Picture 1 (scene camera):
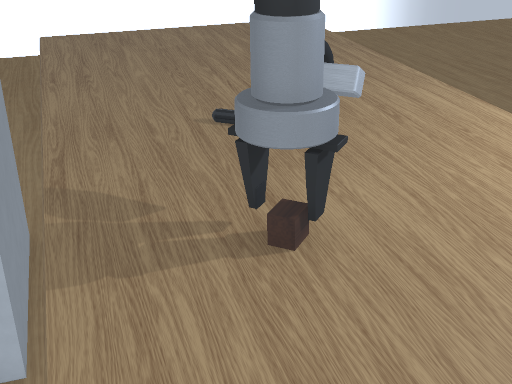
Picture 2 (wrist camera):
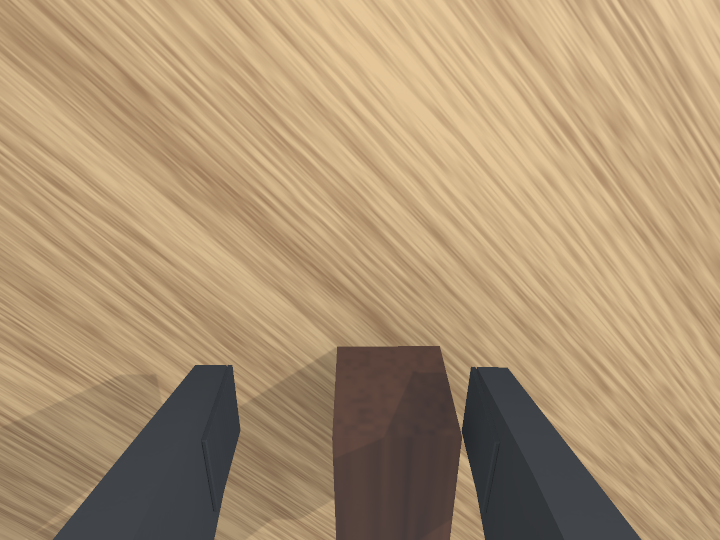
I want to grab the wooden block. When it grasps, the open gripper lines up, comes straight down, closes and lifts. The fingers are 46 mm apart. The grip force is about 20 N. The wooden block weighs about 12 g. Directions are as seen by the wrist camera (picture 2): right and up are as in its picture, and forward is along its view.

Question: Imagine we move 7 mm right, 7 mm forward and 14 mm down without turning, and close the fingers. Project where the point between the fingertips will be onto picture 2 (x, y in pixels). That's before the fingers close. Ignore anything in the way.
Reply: [386, 456]

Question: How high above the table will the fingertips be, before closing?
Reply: 18 mm

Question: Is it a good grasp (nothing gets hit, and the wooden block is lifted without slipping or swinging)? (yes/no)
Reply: yes

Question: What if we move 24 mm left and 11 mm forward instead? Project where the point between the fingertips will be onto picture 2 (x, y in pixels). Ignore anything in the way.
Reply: [246, 386]

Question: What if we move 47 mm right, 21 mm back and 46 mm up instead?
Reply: [641, 143]

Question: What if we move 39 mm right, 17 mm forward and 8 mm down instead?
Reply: [520, 417]
